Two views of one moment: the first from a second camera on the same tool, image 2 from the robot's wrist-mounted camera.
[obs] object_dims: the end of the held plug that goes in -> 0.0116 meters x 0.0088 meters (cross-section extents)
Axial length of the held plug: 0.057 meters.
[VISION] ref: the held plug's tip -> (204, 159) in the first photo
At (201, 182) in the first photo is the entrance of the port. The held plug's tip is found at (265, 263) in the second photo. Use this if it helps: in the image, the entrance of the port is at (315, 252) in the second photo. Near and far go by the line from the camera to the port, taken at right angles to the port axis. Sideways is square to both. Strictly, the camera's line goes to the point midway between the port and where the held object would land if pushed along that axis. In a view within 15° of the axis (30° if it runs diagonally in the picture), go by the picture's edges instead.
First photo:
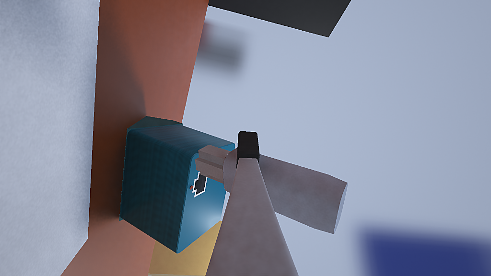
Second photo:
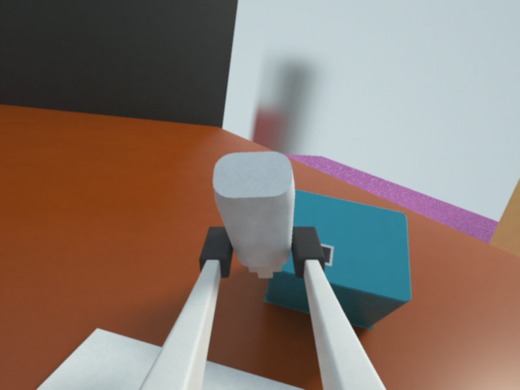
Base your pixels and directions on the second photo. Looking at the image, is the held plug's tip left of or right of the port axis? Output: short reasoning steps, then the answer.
Leading end at (265, 263), port at (315, 252)
Gap along the axis ≈ 8.2 mm
Pushed straight in, it lands at (264, 271)
Its miss has a component of 44.0 px left
Scale that way ≈ 2.51 px/mm
Offset = 44.0 / 2.51 = 17.5 mm
Final answer: Left
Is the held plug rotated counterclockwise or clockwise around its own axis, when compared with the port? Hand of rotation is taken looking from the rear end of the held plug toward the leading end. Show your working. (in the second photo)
Across its leading end, its midline runs from (250, 263) to (281, 263)
Matched to the port, that would run from (250, 260) to (280, 266)
So it's rolled about 14° counterclockwise
Final answer: Counterclockwise
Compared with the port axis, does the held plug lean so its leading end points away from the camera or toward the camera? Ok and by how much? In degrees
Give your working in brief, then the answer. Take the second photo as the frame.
Leading end at (265, 263)
50 mm back along its center line: (255, 191)
If it were straight, that would be at (274, 177)
The difference has a component of 17.7 px toward the camera
At about 3.51 px/mm, that's 17.7 / 3.51 = 5.0 mm
Its rear end leans asin(5.0 / 50) = 6° that way, so its leading end points away from the camera
Final answer: Away, 6 degrees
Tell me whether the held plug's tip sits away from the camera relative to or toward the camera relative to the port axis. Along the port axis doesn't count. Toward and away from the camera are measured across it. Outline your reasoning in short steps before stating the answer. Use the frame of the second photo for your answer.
The second photo: leading end at (265, 263), port at (315, 252)
The first photo: leading end at (204, 159), port at (201, 182)
Let g be the gap along the axis, d the offset away from the second photo's camera, and s the offset to the right in the second photo
s ≈ -17.6 mm
In the second photo it looks -11.5 mm out along the axis: 0.47 g + 0.87 d + 0.13 s = -11.5
In the first photo it looks -3.3 mm out along the axis: 0.87 g + 0.44 d + 0.22 s = -3.3
Solving: g = 8.3 mm, d = -15.1 mm
Final answer: Toward
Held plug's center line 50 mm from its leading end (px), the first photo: (319, 200)
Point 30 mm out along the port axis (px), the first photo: (252, 205)
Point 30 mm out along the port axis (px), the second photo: (332, 213)
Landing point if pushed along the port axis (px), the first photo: (189, 153)
